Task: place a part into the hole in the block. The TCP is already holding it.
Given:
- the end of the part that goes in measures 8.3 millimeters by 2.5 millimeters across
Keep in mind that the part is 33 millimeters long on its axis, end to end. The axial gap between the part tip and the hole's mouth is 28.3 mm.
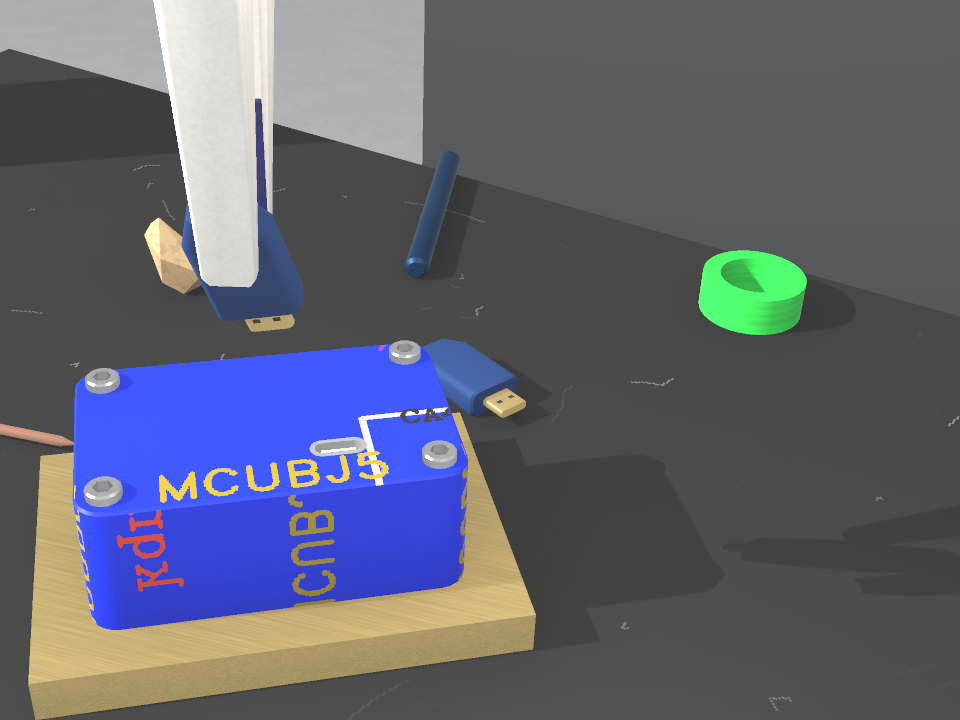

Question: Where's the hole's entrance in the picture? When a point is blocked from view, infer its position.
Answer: (338, 446)
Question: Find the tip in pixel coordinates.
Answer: (272, 325)
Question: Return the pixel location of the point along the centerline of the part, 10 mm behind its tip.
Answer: (256, 292)
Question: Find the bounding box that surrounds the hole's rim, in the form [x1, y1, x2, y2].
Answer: [314, 440, 361, 453]
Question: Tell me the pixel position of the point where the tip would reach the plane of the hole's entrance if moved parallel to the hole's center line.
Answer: (279, 452)
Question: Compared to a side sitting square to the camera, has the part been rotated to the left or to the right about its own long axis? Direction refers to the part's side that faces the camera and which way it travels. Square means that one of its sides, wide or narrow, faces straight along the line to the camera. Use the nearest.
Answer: Left
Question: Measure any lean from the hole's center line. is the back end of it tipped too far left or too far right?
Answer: left
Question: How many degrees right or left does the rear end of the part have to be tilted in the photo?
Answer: 13° right.
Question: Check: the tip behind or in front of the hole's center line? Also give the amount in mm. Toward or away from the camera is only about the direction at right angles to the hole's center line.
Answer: 1 mm in front
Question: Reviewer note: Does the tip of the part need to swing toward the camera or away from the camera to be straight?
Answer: The tip needs to swing 22° toward the camera.
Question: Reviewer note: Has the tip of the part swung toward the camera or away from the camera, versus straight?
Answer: The tip has swung 22° away from the camera.
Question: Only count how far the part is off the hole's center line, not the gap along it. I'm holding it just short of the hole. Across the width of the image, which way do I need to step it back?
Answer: To the right.
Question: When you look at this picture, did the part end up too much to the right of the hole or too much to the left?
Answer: left
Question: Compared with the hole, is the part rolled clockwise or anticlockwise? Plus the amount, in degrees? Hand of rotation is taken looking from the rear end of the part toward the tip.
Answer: 13° clockwise
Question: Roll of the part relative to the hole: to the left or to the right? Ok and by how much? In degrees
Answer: 13° left
